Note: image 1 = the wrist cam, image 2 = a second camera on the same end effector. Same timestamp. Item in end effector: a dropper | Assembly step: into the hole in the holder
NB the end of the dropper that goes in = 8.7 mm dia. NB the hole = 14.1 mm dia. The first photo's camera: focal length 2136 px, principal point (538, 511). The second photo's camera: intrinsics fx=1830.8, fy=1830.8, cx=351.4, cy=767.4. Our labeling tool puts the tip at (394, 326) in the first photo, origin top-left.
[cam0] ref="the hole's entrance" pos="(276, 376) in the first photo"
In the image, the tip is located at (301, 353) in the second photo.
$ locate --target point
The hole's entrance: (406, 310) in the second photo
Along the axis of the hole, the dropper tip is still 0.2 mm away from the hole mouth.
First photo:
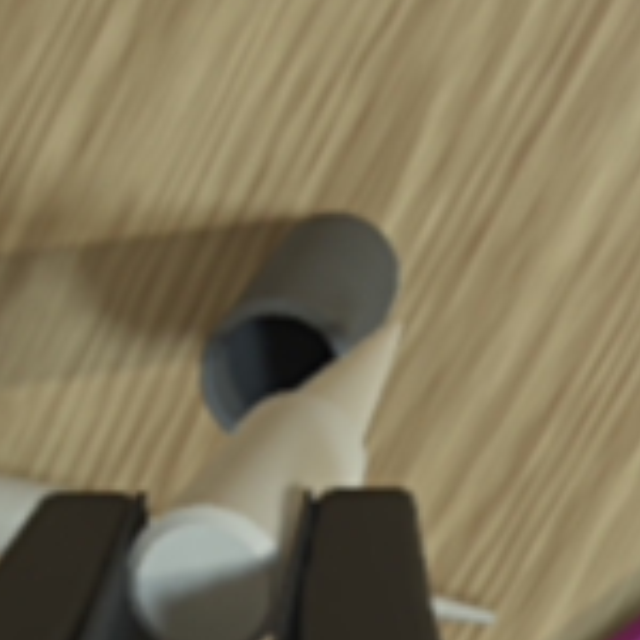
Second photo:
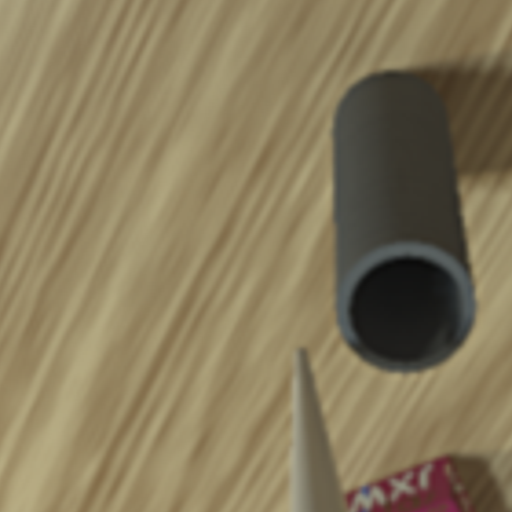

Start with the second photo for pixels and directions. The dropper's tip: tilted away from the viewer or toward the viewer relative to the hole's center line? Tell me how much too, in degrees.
1° toward
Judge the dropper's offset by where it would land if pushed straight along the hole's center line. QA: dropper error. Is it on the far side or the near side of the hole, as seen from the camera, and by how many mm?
Far side, 5 mm
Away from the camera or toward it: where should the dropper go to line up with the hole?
Toward it
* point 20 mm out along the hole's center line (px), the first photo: (249, 423)
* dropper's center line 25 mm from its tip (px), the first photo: (357, 377)
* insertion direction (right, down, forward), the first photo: [0.02, -0.29, 0.96]
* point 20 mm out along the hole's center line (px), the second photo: (413, 389)
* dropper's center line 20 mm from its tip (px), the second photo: (310, 437)
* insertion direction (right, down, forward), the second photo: [-0.02, -0.64, 0.77]
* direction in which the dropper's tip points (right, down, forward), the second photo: [-0.07, -0.65, 0.76]
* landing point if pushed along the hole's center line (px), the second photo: (301, 352)
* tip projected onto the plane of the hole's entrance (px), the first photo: (394, 326)
